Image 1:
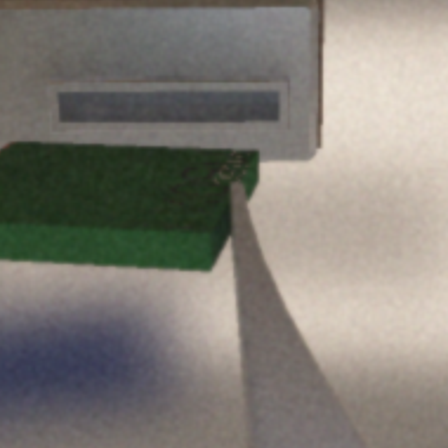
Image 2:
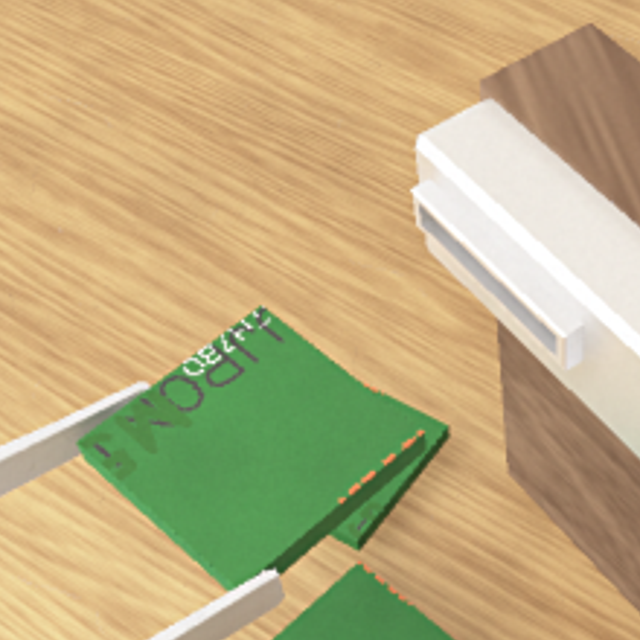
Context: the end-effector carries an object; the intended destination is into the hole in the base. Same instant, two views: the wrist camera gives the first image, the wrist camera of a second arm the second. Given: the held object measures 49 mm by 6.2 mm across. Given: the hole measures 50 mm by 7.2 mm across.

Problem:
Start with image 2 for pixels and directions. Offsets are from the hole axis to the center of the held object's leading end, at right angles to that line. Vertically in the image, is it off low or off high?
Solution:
Low
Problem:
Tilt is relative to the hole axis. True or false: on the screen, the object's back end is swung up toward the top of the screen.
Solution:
False
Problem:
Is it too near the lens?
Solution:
Yes
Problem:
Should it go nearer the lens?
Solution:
No
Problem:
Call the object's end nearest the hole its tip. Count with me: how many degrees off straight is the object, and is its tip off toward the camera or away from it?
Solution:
5 degrees, away from the camera.
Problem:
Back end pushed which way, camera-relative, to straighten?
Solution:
Away from the camera.
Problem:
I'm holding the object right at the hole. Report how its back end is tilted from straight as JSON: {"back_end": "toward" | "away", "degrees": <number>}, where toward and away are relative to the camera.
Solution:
{"back_end": "toward", "degrees": 5}
